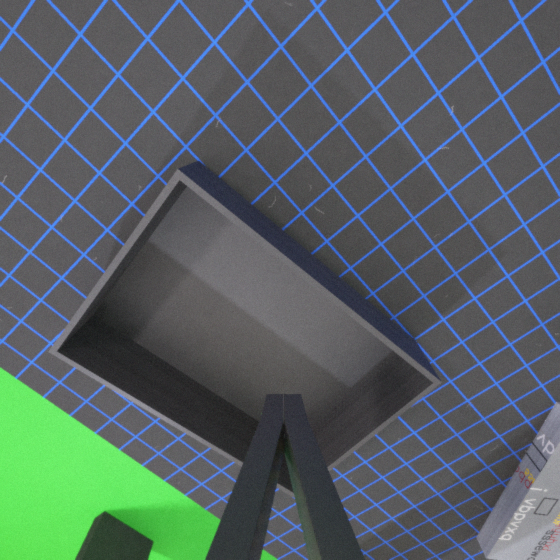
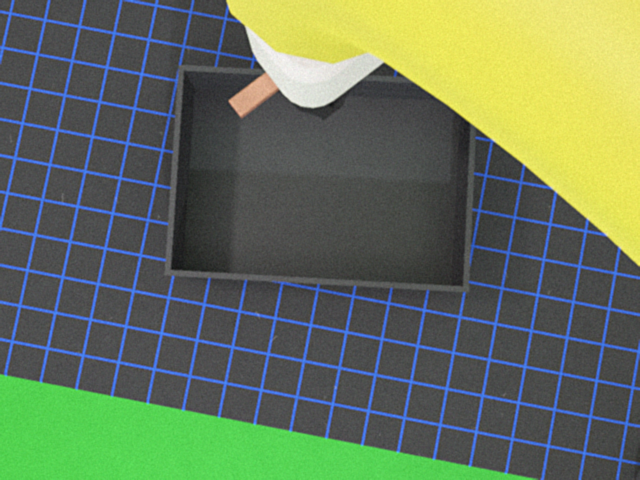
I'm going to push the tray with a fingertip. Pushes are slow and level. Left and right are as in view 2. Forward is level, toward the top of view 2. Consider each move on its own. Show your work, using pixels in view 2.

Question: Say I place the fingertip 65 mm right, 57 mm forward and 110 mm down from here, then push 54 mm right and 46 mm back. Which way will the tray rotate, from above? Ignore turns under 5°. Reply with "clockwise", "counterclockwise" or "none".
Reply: Center of mass: (322, 184)
Path: (408, 61) to (480, 120)
Looking along the push, its line passes 115 mm left of the center of mass.
Pushing on the left turns it clockwise.
Answer: clockwise

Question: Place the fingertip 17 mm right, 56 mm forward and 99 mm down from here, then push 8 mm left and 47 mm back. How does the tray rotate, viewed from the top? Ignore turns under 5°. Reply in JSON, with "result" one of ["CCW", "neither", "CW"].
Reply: Center of mass: (322, 184)
Path: (345, 58) to (334, 120)
Looking along the push, its line passes 1 mm left of the center of mass.
That leaves almost no lever to turn it.
Answer: {"result": "neither"}

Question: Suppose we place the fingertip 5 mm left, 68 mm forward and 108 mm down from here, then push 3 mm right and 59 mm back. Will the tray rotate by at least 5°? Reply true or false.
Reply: Center of mass: (322, 184)
Path: (316, 47) to (320, 123)
Looking along the push, its line passes 1 mm left of the center of mass.
That leaves almost no lever to turn it.
Answer: false

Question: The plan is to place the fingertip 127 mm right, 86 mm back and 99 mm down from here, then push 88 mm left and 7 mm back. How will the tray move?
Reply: Center of mass: (322, 184)
Path: (495, 248) to (375, 257)
Looking along the push, its line passes 59 mm left of the center of mass.
Pushing on the left turns it clockwise.
Answer: It slides, and turns clockwise by about 20° (seen from above).

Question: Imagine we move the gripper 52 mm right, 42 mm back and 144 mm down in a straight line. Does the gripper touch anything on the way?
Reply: Path of the gripper's tip: (323, 101) to (388, 195)
Height above the table: 124 mm to -20 mm
After 133 mm, a finger hits the tray at (394, 186).
Answer: Yes

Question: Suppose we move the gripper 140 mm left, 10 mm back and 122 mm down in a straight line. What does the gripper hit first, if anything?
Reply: Path of the gripper's tip: (323, 101) to (142, 151)
Height above the table: 124 mm to 1 mm
After 119 mm, a finger hits the tray at (179, 131).
Answer: The tray

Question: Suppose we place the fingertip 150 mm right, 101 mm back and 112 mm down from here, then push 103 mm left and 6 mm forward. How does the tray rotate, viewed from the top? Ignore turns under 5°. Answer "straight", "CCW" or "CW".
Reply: Center of mass: (322, 184)
Path: (523, 268) to (385, 261)
Looking along the push, its line passes 55 mm left of the center of mass.
Pushing on the left turns it clockwise.
Answer: CW

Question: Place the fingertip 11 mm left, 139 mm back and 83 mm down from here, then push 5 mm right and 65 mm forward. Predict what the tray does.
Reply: Center of mass: (322, 184)
Path: (308, 320) to (315, 229)
Looking along the push, its line passes 2 mm left of the center of mass.
That leaves almost no lever to turn it.
Answer: It slides along with almost no turn.
